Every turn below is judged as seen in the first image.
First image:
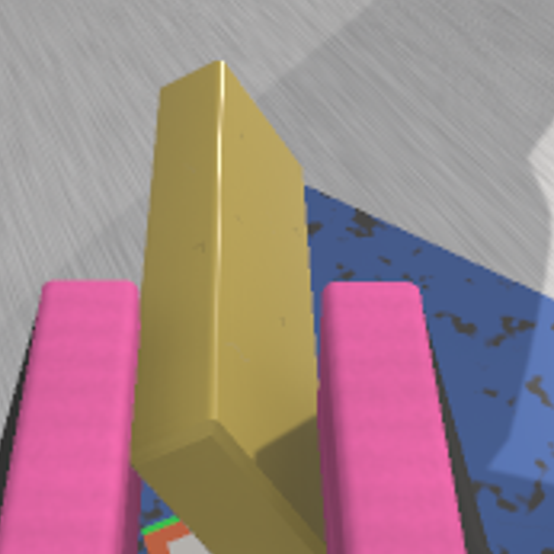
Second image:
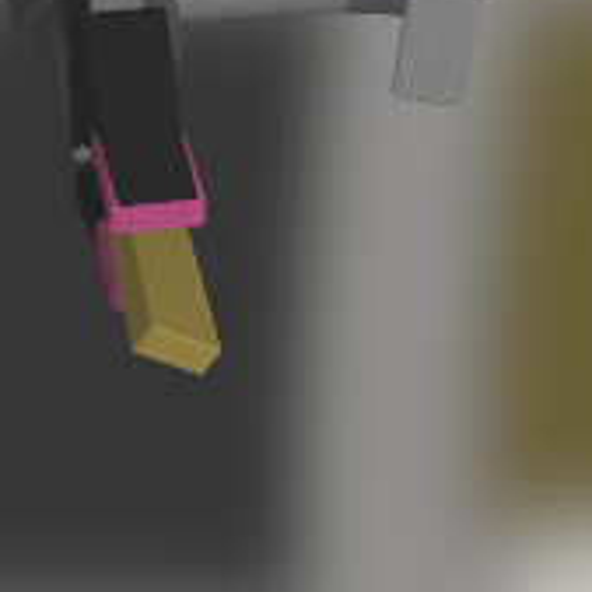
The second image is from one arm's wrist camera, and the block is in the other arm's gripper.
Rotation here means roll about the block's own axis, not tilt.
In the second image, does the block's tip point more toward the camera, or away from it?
toward
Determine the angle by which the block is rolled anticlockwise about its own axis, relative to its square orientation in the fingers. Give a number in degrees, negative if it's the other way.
+31
